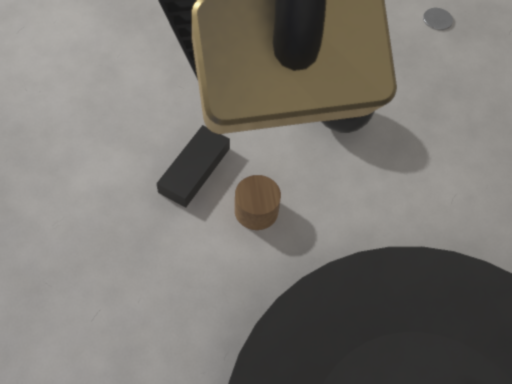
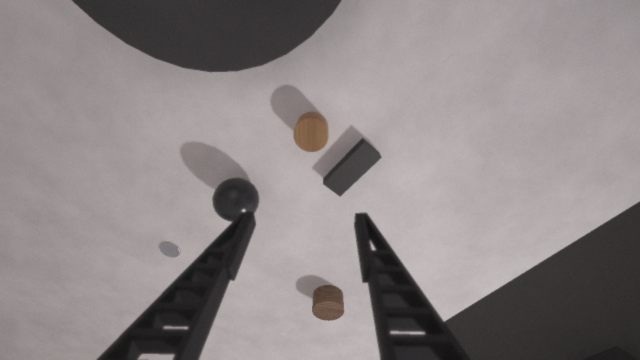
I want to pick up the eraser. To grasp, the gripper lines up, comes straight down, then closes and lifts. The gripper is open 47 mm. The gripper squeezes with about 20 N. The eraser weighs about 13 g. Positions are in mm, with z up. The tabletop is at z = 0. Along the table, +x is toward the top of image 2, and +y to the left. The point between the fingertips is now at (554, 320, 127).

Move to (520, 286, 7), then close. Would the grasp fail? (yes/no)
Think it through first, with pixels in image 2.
Open fingertips: (326, 169) and (375, 169)
Their height above the table: 7 mm
Way in: clear.
The fingers overlap it by 6 mm from their tips.
Width at the pads: 35 mm
Once gripped, the pads press on it about 15° from head-on.
Weight: about 13 g
Center of mass: (350, 168), 1 mm horizontally from the middle of where it's gripped
The pads can hold that.
Answer: no
